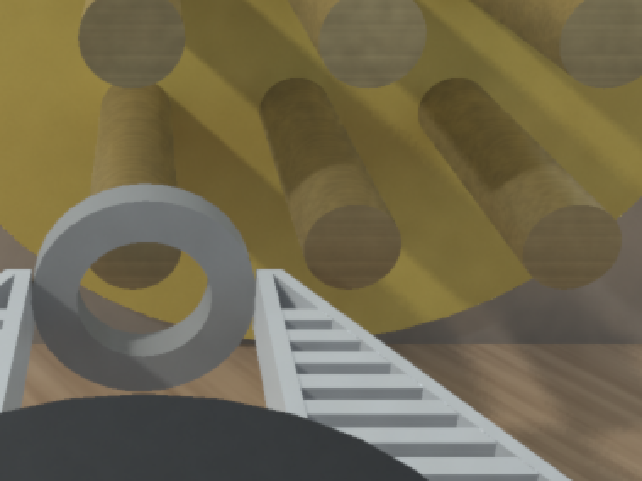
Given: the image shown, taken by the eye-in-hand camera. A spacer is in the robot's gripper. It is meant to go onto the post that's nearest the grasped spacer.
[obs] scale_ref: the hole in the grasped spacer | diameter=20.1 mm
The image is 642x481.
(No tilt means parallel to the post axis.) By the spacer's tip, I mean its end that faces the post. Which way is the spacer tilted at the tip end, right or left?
Left
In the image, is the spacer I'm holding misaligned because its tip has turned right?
No
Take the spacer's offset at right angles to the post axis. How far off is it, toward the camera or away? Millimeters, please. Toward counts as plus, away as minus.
+1 mm
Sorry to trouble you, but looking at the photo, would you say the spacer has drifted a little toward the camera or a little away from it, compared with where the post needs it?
toward
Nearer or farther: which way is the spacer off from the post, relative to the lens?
Nearer
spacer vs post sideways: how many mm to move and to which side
2 mm, left
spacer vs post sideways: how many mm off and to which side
2 mm, right
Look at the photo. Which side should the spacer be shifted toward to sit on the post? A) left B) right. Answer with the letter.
A
